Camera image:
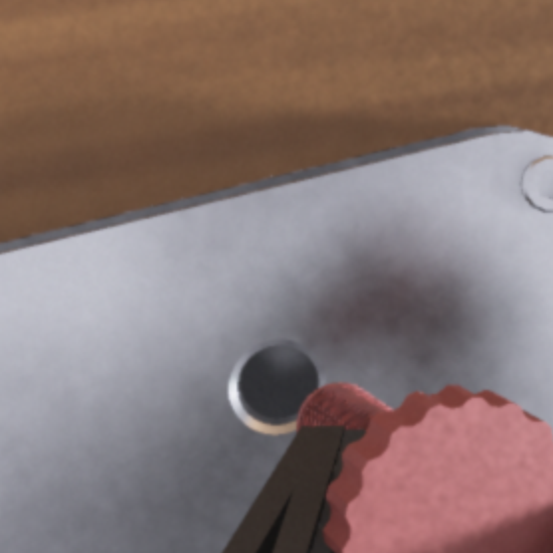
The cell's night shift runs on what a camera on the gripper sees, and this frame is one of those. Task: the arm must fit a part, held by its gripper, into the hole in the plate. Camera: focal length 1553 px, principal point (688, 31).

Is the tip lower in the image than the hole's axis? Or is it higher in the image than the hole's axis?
higher

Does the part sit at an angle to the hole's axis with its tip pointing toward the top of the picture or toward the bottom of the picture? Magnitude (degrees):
up, 1 deg

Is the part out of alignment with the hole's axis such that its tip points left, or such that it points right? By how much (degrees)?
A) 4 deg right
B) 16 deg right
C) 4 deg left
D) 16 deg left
D

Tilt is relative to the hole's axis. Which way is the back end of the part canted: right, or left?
It's canted right.
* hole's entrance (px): (277, 386)
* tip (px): (335, 421)
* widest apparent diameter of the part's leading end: 84 px
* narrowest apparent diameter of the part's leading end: 74 px
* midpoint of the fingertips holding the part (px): (472, 454)
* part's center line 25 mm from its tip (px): (449, 511)
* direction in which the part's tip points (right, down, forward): [-0.47, 0.01, 0.88]

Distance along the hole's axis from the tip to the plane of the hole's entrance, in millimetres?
Can't tell exactly from nearly end-on: about 19 to 34 mm. A look from the side would settle it.
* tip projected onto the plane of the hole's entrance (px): (337, 364)
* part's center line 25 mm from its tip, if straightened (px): (332, 515)
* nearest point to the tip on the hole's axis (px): (264, 449)
